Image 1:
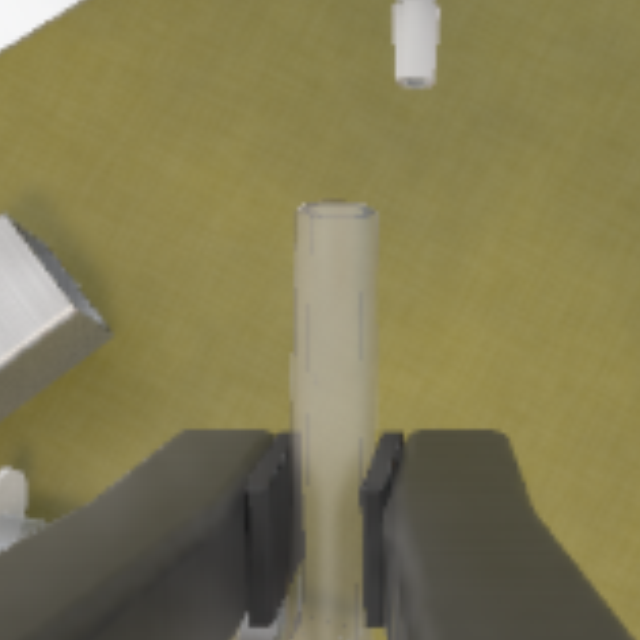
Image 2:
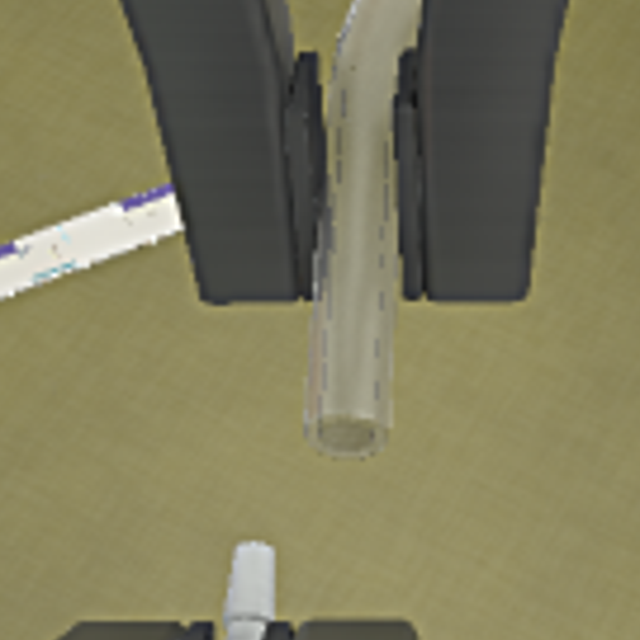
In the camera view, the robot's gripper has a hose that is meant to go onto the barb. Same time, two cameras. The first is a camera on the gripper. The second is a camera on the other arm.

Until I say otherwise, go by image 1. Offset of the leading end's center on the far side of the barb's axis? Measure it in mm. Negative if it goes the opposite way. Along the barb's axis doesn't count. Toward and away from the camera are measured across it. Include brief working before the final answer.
Image 1: leading end at (337, 210), barb at (415, 82)
Image 2: leading end at (346, 437), barb at (255, 552)
Let g be the gap along the axis, d the offset away from image 1's camera, and s the offset to the right in image 1
s ≈ -6.4 mm
In image 1 it looks 10.7 mm out along the axis: 0.95 g + 0.32 d + 0.01 s = 10.7
In image 2 it looks 9.9 mm out along the axis: 0.86 g - 0.48 d - 0.13 s = 9.9
Solving: g = 11.0 mm, d = 0.9 mm
Answer: 0.9
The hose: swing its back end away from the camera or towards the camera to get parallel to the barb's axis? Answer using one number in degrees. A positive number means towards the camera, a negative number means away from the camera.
0
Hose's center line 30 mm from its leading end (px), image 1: (331, 569)
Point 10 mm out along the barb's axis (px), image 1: (414, 198)
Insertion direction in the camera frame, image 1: [0.00, -0.99, 0.11]
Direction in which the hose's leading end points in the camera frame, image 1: [0.00, -0.99, 0.11]
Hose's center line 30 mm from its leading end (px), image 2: (363, 154)
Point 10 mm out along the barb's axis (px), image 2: (264, 445)
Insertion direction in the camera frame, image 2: [-0.04, 0.89, -0.46]
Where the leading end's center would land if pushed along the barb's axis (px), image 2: (338, 555)
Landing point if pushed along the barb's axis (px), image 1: (339, 83)
